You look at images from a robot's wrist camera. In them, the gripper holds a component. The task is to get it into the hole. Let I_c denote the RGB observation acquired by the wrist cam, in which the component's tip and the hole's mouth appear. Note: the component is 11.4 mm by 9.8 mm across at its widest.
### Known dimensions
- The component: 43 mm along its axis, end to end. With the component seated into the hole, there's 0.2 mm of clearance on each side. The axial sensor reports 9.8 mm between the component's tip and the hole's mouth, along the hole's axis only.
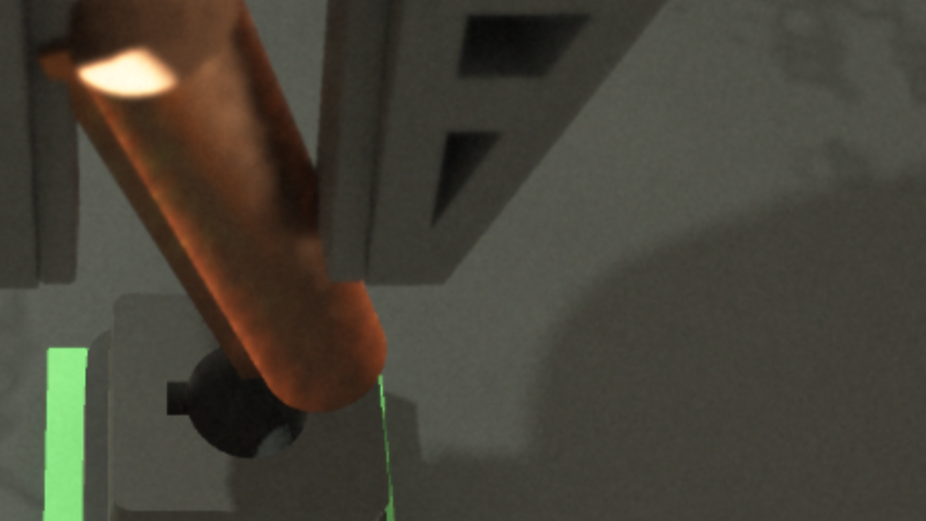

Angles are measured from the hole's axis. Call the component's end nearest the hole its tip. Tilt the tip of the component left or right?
Left

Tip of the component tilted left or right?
Right

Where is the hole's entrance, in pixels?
[247, 399]

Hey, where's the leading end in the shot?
[322, 352]

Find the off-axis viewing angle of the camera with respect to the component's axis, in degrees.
28

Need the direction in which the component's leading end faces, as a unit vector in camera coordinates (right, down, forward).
[0.31, 0.49, 0.81]

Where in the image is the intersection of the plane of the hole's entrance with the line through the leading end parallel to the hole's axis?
[304, 402]
